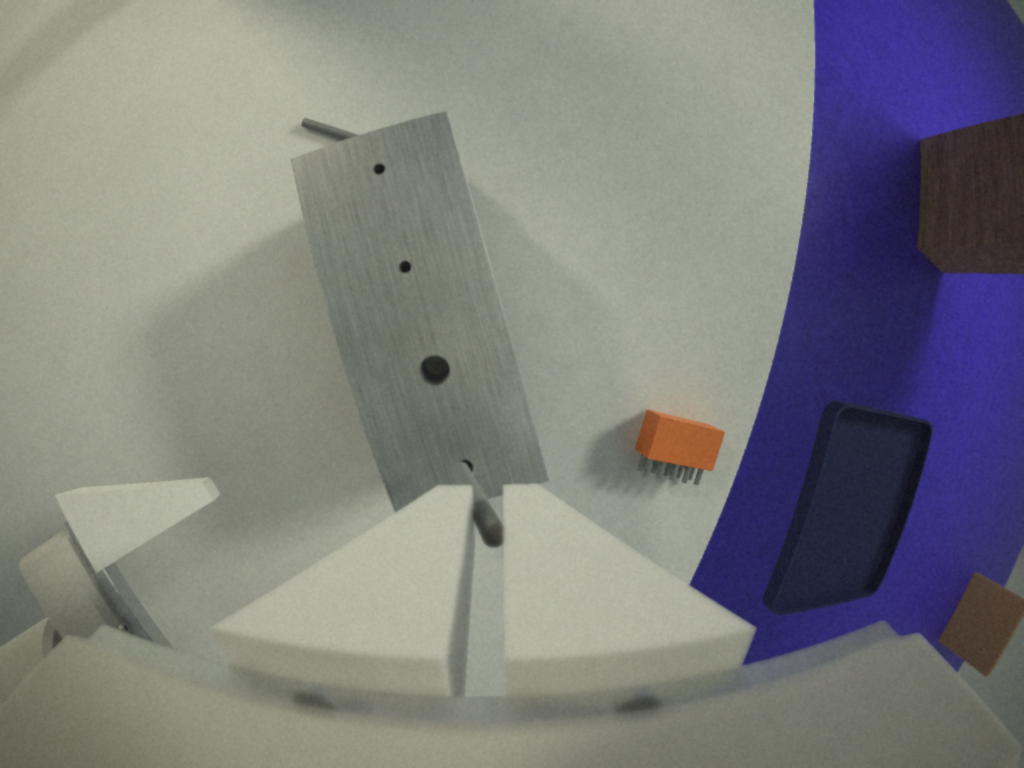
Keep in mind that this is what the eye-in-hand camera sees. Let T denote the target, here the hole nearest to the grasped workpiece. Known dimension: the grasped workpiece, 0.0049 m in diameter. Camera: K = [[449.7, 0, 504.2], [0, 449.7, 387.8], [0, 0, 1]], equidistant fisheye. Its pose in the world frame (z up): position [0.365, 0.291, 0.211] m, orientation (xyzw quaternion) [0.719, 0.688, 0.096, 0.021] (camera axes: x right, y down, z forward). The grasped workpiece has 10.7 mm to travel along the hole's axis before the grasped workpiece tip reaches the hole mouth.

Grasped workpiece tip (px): (460, 469)
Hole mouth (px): (465, 468)
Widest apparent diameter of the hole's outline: 17 px
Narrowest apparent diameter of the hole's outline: 16 px
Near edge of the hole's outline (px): (464, 460)
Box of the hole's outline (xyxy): [456, 460, 473, 476]
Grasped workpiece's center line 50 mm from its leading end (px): (491, 530)
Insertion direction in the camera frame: [-0.11, -0.16, 0.98]
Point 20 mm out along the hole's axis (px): (466, 491)
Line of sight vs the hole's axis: 20 degrees
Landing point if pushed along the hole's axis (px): (460, 458)
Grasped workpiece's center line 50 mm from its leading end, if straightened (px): (464, 551)
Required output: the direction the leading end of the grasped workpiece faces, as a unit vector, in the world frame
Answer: [0.08, -0.11, -0.99]
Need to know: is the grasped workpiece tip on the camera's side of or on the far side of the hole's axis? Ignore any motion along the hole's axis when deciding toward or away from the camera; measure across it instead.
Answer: Camera's side
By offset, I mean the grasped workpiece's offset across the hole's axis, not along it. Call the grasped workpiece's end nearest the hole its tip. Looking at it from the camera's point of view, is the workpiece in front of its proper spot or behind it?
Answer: front
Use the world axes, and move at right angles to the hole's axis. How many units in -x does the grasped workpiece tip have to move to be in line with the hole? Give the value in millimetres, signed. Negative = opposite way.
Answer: -4
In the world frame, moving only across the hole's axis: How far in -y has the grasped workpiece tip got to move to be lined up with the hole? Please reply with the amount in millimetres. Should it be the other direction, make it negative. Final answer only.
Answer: -1
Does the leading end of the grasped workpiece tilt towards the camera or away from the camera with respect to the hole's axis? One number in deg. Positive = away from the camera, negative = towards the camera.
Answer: +5
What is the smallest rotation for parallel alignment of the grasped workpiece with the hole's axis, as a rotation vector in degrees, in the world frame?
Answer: [7, 5, 0]
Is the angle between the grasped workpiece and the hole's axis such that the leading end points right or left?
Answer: Left
